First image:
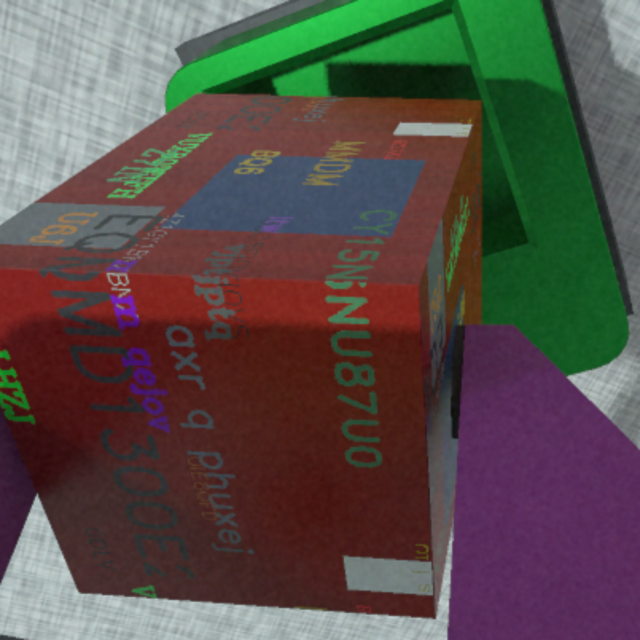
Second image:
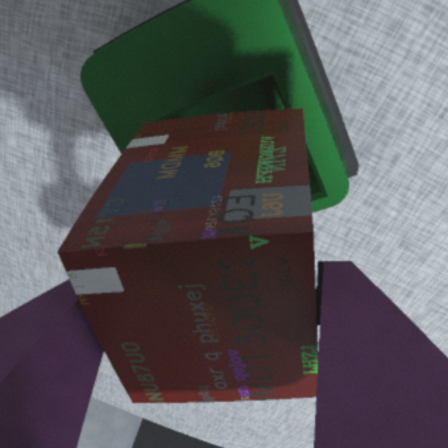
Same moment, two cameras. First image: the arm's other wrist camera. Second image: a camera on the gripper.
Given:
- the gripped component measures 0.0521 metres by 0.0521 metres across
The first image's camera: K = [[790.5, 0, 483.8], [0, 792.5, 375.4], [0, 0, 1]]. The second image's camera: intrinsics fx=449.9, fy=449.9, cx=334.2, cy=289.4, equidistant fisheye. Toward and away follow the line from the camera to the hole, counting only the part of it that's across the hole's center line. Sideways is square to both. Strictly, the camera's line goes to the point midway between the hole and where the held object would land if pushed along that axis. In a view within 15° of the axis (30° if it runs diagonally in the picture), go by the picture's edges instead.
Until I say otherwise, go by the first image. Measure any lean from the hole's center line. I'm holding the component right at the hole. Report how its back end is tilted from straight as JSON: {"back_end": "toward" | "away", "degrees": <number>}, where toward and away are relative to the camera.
{"back_end": "away", "degrees": 2}
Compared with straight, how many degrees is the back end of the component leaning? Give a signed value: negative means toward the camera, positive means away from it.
+2°
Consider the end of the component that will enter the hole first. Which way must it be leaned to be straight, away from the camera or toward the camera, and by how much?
Away from the camera, 2°
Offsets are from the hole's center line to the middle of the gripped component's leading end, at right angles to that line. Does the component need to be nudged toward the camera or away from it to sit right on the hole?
Toward it
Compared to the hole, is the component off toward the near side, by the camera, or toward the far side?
Toward the far side, 4 mm.
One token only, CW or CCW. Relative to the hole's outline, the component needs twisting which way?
CCW
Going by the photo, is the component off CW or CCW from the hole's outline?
It's off 19° CW.
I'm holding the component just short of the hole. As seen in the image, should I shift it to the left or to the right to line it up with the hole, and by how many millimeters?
To the right, 1 mm
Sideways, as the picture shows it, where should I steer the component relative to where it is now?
Further right
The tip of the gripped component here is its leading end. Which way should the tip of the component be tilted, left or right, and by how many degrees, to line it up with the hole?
Left, 3 degrees
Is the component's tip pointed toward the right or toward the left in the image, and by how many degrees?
Toward the right, 3°
